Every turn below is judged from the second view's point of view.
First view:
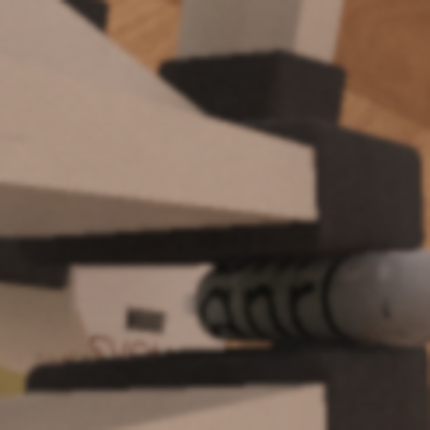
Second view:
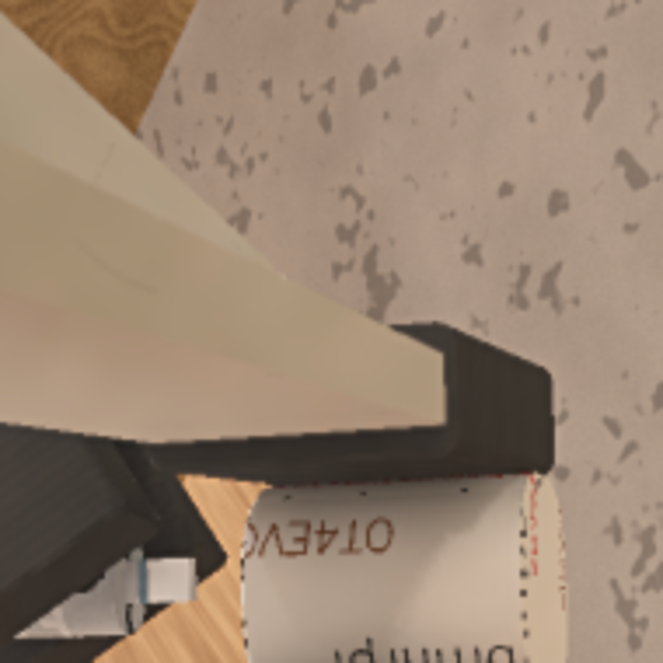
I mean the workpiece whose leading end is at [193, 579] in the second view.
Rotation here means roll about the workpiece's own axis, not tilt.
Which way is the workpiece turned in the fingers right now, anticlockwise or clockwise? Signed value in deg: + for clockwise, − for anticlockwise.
-9
